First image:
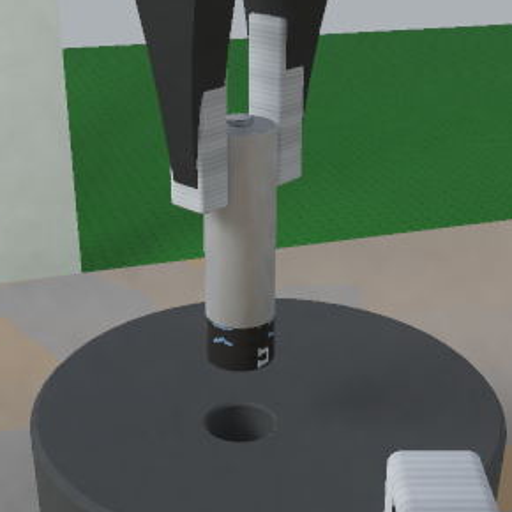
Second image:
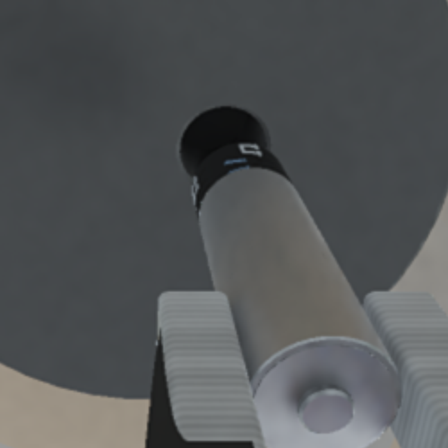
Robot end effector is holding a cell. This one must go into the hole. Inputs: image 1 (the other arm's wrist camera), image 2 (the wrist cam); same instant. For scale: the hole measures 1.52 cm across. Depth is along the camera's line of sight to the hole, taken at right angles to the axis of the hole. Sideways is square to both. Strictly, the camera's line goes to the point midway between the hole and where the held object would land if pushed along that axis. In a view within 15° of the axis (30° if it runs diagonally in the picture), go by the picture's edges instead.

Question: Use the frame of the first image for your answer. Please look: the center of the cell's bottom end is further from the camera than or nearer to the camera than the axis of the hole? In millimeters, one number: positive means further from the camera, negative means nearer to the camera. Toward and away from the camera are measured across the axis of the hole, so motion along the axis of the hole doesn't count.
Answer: -0.2
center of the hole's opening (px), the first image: (240, 421)
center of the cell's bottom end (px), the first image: (240, 356)
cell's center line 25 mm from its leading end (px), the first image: (240, 247)
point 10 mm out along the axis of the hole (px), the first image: (240, 382)
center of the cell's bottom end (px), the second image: (238, 186)
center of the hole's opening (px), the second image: (223, 149)
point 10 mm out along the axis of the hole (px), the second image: (231, 171)
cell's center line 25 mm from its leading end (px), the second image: (270, 267)
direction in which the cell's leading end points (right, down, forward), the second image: [0.00, -0.43, 0.90]
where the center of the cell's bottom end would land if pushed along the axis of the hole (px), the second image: (224, 148)
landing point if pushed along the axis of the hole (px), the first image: (240, 421)
